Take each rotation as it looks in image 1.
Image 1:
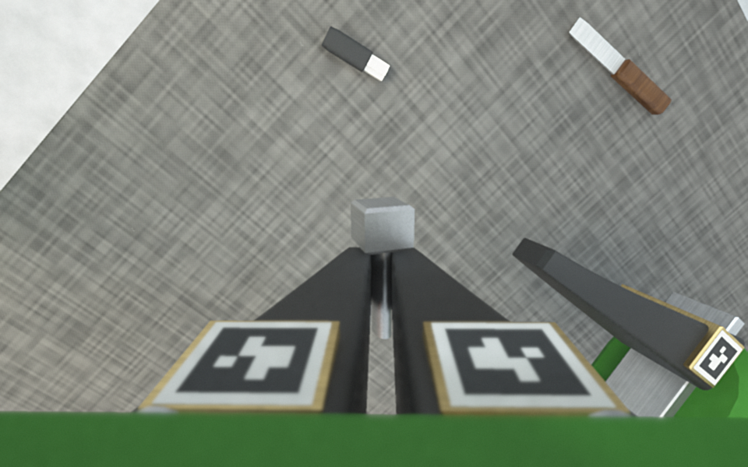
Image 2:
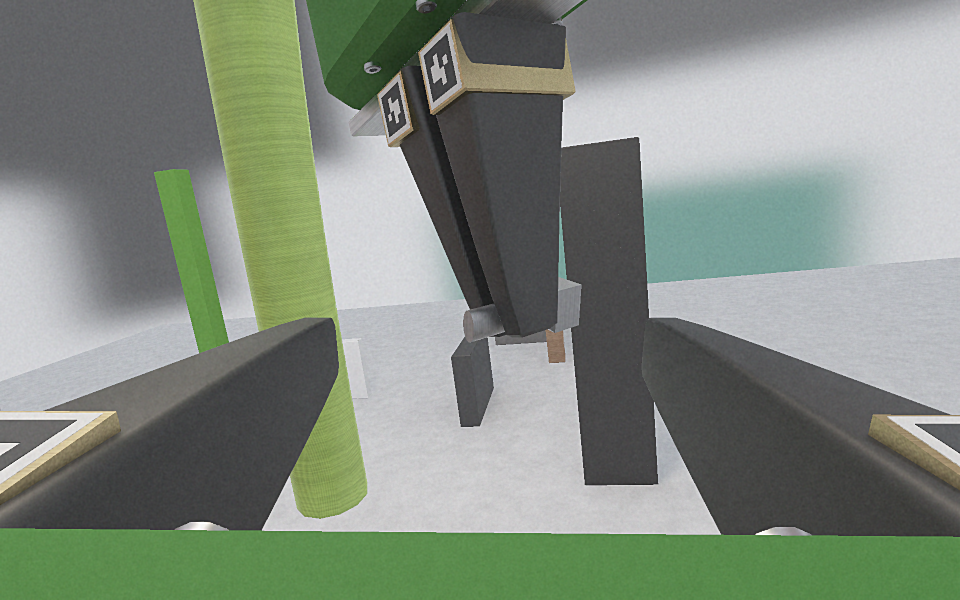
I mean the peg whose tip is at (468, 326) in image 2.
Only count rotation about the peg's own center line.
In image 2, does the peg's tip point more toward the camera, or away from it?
toward
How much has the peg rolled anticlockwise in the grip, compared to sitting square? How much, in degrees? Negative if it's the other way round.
+19.5
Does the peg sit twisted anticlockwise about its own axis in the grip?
yes
